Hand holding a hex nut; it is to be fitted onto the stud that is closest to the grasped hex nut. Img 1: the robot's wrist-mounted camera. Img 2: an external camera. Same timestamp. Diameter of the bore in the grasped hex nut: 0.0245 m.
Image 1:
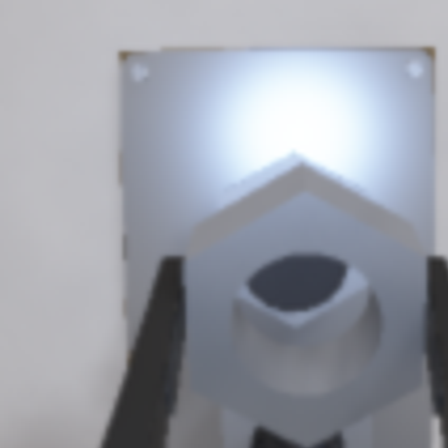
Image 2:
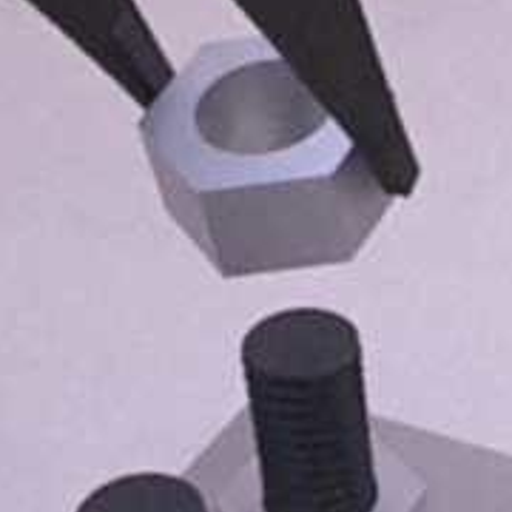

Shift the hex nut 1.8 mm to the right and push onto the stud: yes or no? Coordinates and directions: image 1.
No. That move goes the wrong way. Tilt the hex nut's tail end 11° toward the top of the picture, pivoting on its leading end. Shift the hex nut 1.8 mm to the left. Then push it straight on.
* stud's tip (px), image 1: (293, 258)
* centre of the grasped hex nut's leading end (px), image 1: (302, 283)
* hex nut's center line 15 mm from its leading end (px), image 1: (305, 314)
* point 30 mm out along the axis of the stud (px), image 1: (293, 278)
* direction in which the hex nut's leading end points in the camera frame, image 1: [-0.04, -0.32, 0.95]
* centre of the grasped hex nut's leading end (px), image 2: (287, 195)
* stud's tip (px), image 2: (299, 340)
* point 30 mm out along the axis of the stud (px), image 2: (282, 207)
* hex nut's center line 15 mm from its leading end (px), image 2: (270, 130)
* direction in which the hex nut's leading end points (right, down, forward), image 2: [0.13, 0.59, 0.79]
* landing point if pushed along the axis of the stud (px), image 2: (306, 343)
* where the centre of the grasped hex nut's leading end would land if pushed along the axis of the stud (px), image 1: (302, 260)
